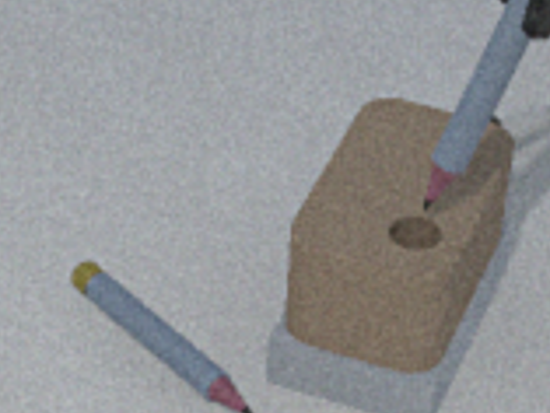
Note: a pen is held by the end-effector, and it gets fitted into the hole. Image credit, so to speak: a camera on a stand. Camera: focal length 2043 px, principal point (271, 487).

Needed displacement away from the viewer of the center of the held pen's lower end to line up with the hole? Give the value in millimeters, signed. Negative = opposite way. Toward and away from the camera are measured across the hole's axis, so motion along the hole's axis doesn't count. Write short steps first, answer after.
Lower end at (424, 210), hole at (415, 233)
Gap along the axis ≈ 8.3 mm
Pushed straight in, it lands at (422, 232)
Its miss has a component of 2.0 px away from the viewer
Scale that way ≈ 2.18 px/mm
Offset = 2.0 / 2.18 = 0.9 mm
Answer: -0.9

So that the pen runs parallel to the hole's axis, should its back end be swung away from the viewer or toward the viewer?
Toward

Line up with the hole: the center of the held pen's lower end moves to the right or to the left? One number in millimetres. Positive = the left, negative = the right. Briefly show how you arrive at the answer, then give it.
Lower end at (424, 210), hole at (415, 233)
Gap along the axis ≈ 8.3 mm
Pushed straight in, it lands at (422, 232)
Its miss has a component of 6.3 px to the right
Scale that way ≈ 3.41 px/mm
Offset = 6.3 / 3.41 = 1.8 mm
Answer: 1.8

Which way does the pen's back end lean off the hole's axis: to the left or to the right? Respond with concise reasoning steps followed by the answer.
Lower end at (424, 210)
50 mm back along its center line: (498, 63)
If it were straight, that would be at (442, 66)
The difference has a component of 55.9 px to the right
At about 3.65 px/mm, that's 55.9 / 3.65 = 15.3 mm
Its back end leans asin(15.3 / 50) = 18° that way, so its lower end points to the left
Answer: Right
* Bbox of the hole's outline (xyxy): [389, 216, 441, 250]
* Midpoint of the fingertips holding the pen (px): (523, 16)
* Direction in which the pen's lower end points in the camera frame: [-0.36, 0.73, 0.58]
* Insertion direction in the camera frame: [-0.04, 0.68, 0.73]
